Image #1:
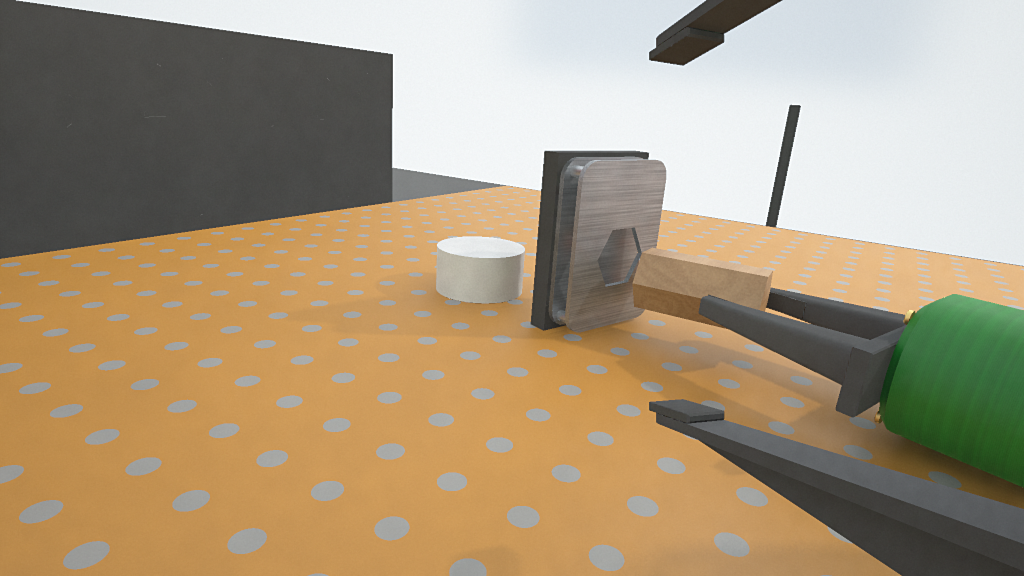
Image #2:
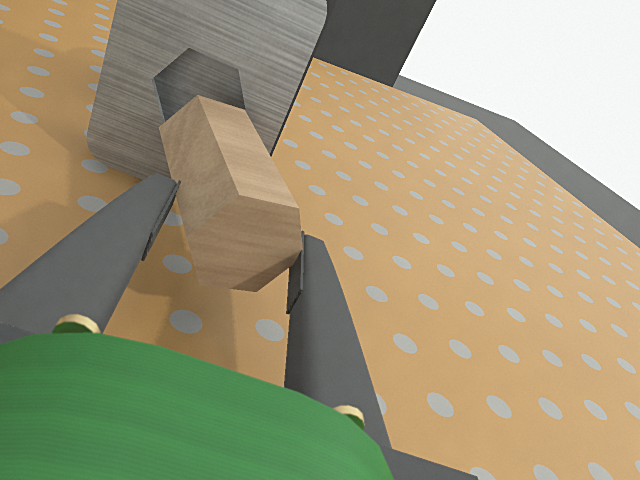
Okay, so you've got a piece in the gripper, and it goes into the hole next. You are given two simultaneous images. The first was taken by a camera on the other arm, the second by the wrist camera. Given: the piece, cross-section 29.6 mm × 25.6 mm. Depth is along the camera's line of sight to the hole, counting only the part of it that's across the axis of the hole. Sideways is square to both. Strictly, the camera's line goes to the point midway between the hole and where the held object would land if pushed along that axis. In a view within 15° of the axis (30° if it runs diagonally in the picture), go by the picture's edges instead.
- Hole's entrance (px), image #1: (620, 256)
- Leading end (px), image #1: (643, 276)
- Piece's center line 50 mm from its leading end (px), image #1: (756, 301)
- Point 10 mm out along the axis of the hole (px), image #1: (637, 262)
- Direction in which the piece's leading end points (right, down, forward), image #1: [-0.86, -0.21, 0.47]
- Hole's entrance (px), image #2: (200, 99)
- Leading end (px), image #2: (207, 140)
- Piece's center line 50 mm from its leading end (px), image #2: (245, 239)
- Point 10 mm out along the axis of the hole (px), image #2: (194, 108)
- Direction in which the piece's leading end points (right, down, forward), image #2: [-0.32, -0.60, 0.73]
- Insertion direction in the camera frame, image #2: [0.00, -0.51, 0.86]
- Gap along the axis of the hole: 9.5 mm
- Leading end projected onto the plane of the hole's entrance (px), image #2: (212, 130)
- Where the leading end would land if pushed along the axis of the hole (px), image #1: (627, 271)

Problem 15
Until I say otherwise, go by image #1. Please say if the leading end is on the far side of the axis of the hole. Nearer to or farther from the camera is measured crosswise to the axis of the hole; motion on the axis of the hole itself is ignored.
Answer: Yes

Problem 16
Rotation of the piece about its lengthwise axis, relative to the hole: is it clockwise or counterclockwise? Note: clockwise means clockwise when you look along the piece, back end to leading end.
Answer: Clockwise

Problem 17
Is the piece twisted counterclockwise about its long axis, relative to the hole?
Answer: No

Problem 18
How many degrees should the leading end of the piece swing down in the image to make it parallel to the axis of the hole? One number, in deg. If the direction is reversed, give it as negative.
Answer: -6

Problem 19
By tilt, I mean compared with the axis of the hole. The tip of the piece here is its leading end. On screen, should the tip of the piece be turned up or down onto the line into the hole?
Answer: up

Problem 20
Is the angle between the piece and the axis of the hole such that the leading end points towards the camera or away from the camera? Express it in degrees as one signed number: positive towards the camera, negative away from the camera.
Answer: +20

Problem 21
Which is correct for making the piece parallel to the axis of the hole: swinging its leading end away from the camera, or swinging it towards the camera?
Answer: Away
